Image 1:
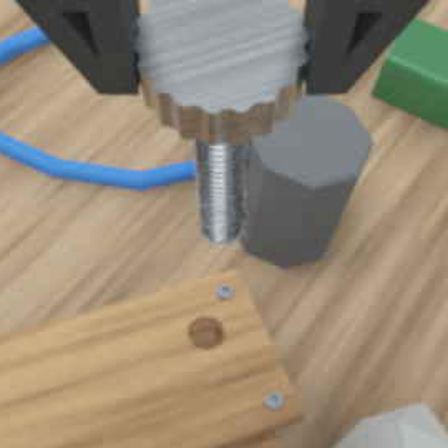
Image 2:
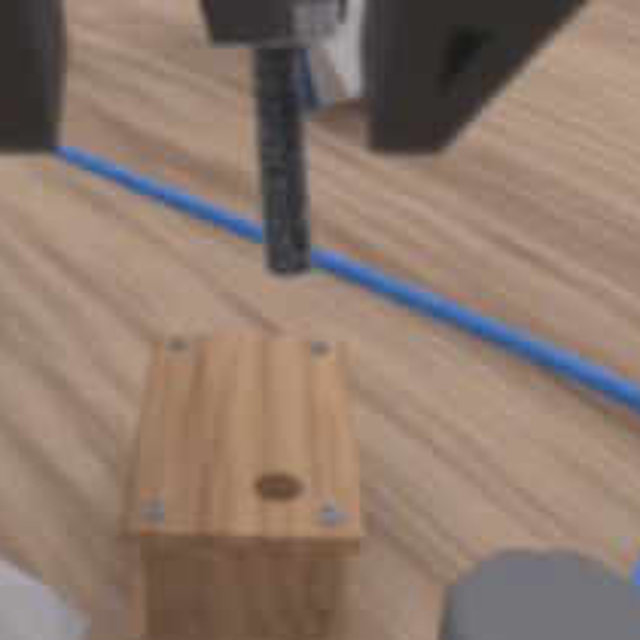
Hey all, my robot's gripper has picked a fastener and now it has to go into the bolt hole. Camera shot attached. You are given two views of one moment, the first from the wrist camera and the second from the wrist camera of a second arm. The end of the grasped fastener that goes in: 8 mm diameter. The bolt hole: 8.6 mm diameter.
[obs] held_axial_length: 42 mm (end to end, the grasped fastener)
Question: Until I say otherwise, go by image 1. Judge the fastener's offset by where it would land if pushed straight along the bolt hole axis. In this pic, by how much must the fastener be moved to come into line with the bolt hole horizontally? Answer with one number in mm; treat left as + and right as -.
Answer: -1 mm

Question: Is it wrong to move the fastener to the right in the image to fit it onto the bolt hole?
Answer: No

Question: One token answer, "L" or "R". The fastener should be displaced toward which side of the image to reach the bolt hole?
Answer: R

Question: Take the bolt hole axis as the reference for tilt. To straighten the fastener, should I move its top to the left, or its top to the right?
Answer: Top to the right

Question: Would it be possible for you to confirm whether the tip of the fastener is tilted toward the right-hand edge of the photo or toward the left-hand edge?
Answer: It is tilted toward the right-hand edge.

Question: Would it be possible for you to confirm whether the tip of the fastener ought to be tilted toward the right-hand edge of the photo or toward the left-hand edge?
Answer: It ought to be tilted toward the left-hand edge.

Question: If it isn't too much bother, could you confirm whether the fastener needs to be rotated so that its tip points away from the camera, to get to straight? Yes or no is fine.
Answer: No

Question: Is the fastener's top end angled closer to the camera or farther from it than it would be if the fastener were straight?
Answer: It's angled closer to the camera.
